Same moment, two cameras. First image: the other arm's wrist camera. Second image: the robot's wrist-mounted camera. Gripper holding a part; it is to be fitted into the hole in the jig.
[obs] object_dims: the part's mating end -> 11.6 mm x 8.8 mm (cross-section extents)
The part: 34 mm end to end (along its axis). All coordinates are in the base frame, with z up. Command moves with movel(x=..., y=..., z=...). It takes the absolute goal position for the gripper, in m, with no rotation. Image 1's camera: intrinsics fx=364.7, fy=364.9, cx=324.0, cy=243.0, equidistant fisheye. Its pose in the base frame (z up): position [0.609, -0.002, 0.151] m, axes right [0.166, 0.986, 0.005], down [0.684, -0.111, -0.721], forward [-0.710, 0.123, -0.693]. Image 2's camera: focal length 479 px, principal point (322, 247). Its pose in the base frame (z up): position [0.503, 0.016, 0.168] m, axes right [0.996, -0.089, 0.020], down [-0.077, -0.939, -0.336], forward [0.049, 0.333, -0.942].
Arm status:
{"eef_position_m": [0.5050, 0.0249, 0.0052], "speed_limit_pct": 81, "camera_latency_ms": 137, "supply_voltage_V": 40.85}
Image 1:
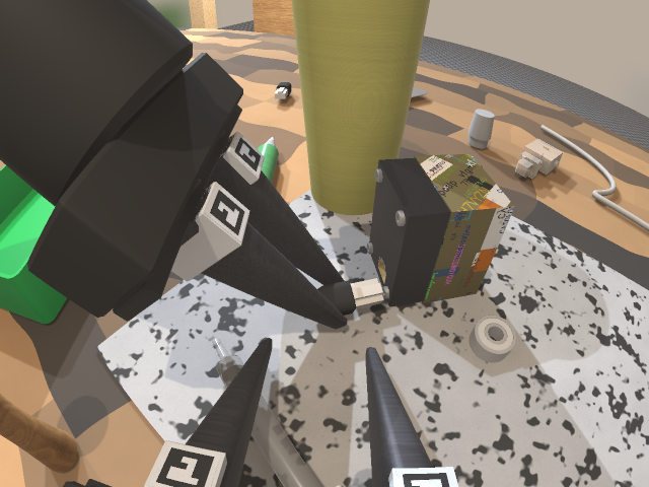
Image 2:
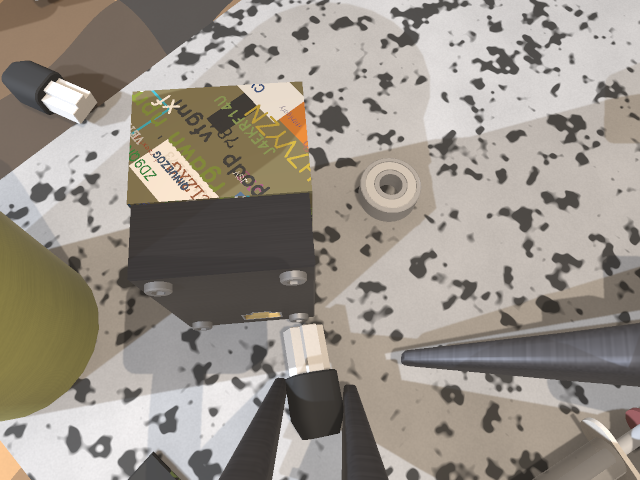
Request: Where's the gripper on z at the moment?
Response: 0.0052 m
